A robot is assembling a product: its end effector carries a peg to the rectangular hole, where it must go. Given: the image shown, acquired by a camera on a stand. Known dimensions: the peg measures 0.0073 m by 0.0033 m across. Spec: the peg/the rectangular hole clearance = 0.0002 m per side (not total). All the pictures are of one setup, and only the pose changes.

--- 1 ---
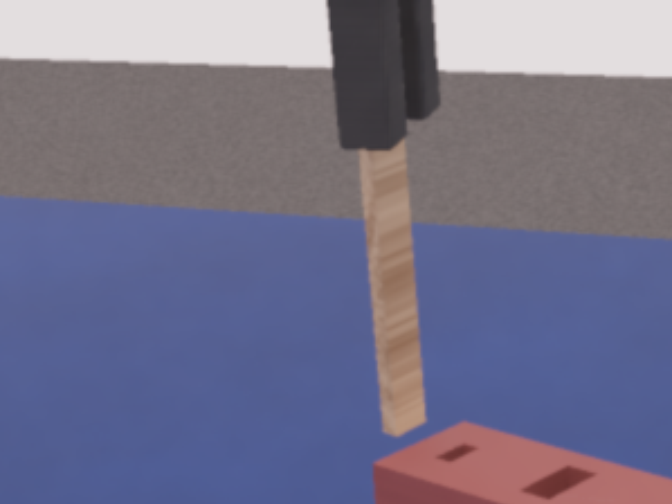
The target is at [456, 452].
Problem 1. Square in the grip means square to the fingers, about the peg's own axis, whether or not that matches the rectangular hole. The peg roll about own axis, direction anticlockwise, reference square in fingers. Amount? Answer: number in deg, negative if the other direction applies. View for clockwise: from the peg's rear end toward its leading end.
-24

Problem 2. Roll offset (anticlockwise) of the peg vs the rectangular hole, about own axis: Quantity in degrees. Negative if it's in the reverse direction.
-2

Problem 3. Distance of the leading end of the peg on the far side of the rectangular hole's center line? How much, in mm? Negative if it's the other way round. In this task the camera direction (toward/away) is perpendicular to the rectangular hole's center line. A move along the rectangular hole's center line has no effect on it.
7.9

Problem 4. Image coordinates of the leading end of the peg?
[404, 426]

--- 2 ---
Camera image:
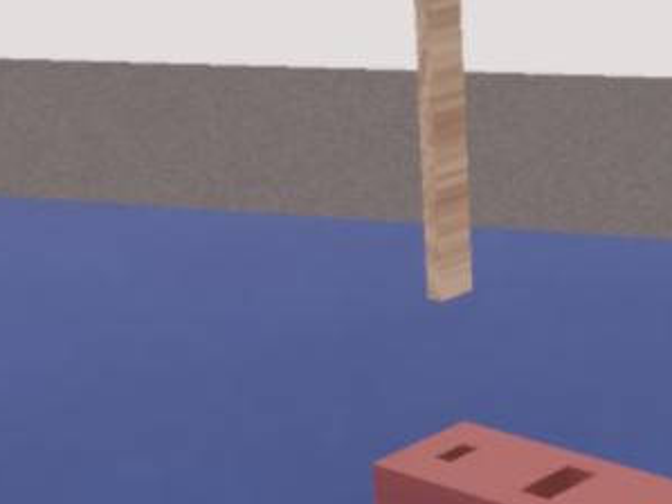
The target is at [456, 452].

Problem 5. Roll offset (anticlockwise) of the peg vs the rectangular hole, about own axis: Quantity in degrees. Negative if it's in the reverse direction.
0

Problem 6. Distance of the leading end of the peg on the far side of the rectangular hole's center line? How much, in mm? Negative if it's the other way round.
0.0

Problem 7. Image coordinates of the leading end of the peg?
[450, 293]

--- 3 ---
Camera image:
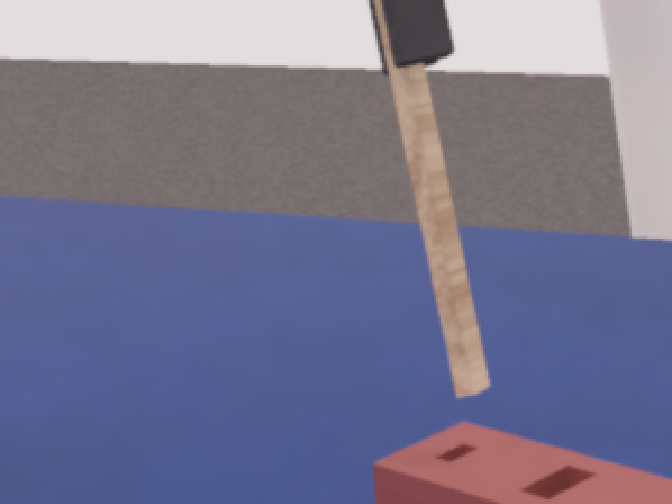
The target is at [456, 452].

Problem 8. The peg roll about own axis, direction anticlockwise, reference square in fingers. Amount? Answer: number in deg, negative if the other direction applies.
-30

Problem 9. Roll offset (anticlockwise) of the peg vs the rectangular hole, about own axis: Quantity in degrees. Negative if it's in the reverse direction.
22

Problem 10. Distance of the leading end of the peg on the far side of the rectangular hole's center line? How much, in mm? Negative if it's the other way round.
-3.4

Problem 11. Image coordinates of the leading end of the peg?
[473, 391]

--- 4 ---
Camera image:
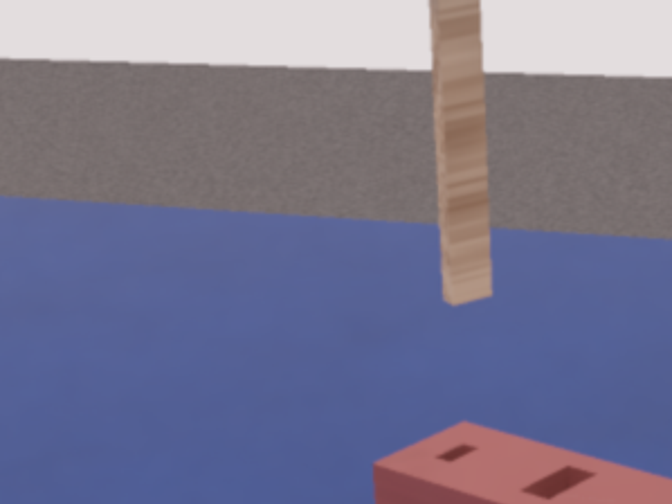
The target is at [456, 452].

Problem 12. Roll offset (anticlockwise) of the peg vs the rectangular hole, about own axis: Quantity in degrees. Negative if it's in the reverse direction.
-20

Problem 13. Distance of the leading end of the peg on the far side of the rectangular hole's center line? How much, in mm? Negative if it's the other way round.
-1.1

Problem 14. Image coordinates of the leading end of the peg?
[467, 297]

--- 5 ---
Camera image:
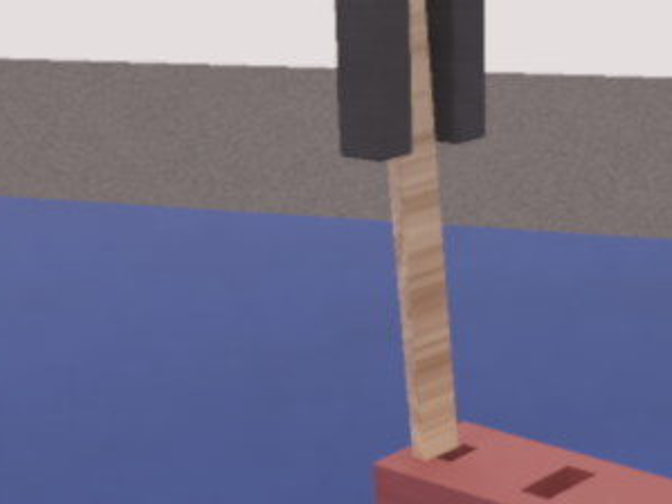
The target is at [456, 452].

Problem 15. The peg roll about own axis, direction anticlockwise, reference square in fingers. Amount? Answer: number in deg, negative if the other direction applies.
-10

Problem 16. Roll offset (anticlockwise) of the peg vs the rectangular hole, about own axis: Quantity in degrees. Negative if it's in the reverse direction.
-9

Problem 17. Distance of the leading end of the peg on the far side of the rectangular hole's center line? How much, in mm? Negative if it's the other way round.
0.0

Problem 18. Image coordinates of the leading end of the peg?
[435, 451]

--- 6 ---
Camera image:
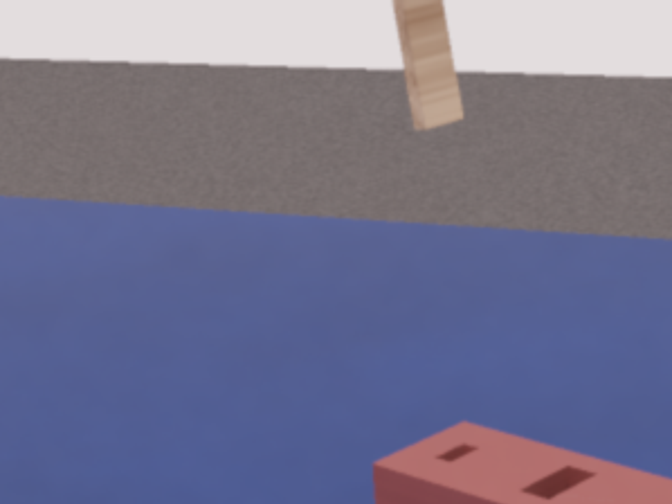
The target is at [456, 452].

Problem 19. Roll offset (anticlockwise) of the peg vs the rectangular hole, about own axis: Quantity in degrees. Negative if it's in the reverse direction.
-13

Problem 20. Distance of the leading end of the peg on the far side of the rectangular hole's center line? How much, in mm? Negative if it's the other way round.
-1.5

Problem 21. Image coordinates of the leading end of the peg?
[439, 123]

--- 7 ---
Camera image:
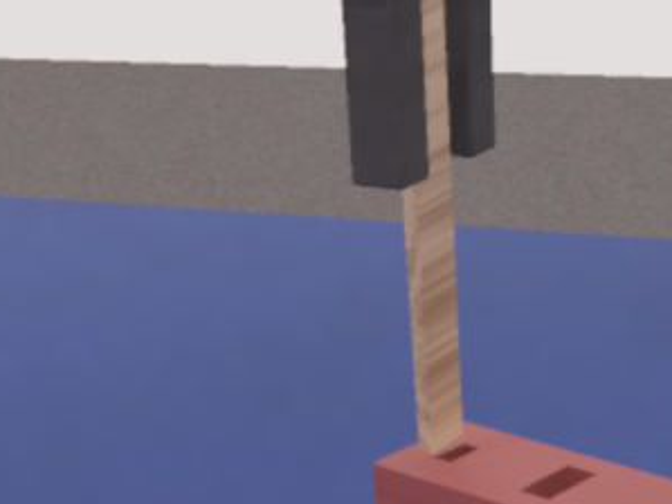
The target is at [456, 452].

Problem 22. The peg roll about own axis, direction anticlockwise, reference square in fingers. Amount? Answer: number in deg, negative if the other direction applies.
-14

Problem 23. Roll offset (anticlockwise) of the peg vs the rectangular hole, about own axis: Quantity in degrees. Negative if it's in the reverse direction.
-3

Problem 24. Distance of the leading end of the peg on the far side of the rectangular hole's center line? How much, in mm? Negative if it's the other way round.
-2.4

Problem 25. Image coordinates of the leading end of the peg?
[441, 441]

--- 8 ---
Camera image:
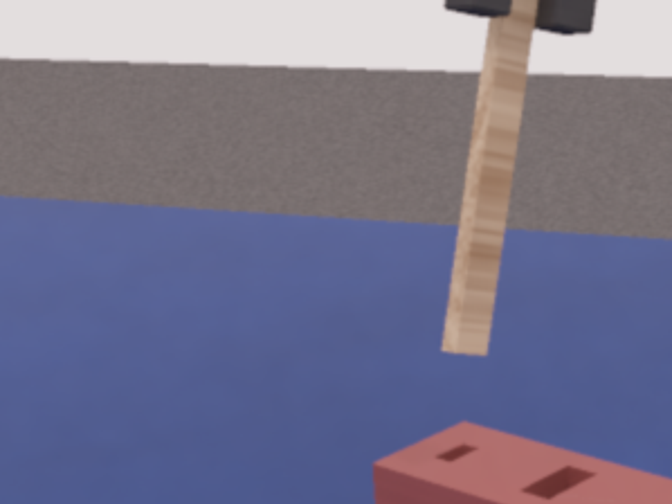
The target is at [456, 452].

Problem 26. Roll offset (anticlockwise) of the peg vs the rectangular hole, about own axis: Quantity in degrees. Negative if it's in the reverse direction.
-5

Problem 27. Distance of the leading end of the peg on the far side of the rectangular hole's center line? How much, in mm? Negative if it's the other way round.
-1.8

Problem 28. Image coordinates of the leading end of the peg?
[464, 352]
